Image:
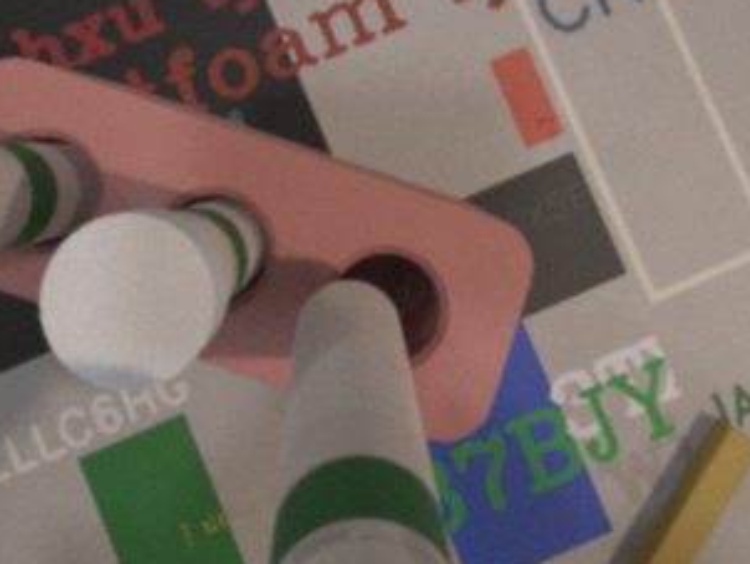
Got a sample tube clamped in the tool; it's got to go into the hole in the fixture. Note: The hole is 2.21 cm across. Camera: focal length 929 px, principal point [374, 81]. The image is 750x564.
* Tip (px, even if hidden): [348, 329]
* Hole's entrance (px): [385, 310]
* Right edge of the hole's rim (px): [440, 310]
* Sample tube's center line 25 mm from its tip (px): [351, 382]
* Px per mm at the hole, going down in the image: 5.1
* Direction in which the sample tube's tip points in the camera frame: [-0.05, -0.07, 1.00]

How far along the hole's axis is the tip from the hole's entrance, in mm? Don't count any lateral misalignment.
Can't tell exactly when looking along the axis: about 7 to 27 mm. A look from the side would help.
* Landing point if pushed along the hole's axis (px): [350, 317]

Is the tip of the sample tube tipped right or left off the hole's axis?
Left

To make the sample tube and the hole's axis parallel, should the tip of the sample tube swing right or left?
Right

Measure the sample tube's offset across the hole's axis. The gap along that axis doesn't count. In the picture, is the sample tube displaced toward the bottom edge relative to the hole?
Yes

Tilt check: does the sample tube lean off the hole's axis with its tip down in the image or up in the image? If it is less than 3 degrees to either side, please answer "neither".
Up
